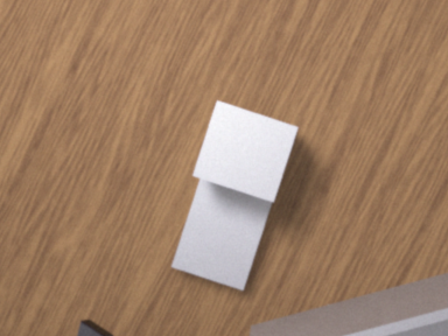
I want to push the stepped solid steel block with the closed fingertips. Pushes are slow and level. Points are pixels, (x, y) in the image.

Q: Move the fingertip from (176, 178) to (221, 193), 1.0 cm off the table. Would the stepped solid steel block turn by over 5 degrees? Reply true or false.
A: true
